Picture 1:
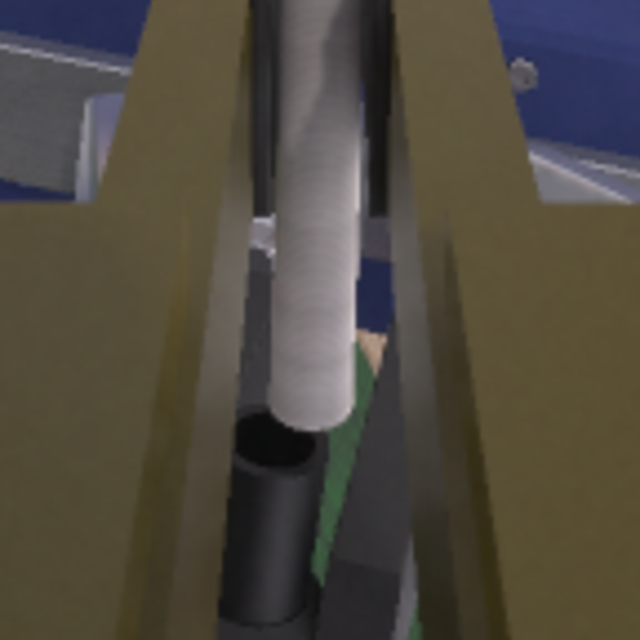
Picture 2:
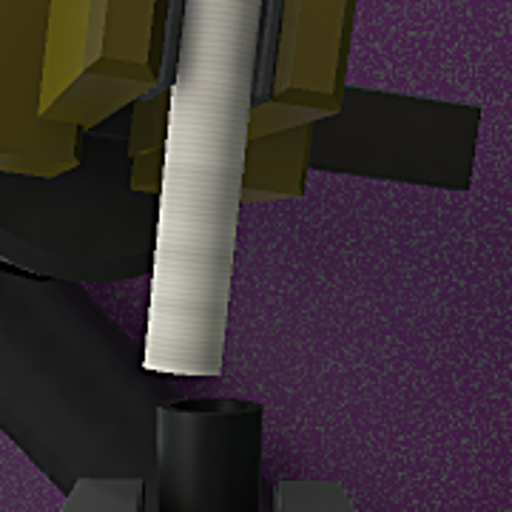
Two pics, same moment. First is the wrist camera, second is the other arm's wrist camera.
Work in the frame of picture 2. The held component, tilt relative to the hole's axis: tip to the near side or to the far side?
Near side

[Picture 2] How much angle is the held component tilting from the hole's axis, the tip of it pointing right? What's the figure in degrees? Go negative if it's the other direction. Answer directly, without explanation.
-6

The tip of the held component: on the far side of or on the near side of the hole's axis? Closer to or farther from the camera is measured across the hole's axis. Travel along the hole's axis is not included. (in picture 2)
Near side

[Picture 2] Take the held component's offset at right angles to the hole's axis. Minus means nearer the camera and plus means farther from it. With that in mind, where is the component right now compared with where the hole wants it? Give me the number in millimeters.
-1.1 mm

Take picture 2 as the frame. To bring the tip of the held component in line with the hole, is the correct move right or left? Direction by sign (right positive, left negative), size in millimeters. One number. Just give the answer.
2.8

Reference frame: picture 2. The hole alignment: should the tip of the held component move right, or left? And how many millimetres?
Right, 2.8 mm
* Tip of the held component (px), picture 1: [310, 403]
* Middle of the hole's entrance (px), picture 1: [272, 439]
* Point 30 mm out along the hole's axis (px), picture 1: [315, 126]
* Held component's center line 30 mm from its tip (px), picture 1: [319, 89]
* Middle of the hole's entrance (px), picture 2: [210, 405]
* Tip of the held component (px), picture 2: [182, 370]
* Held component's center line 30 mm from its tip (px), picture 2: [216, 49]
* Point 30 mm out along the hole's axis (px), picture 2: [214, 87]
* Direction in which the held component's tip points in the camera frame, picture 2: [-0.11, 0.98, 0.17]
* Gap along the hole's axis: 3.6 mm
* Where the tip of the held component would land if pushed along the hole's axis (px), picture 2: [181, 407]
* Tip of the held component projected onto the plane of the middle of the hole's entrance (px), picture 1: [305, 439]

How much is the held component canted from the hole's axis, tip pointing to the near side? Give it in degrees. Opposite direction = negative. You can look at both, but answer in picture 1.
-2
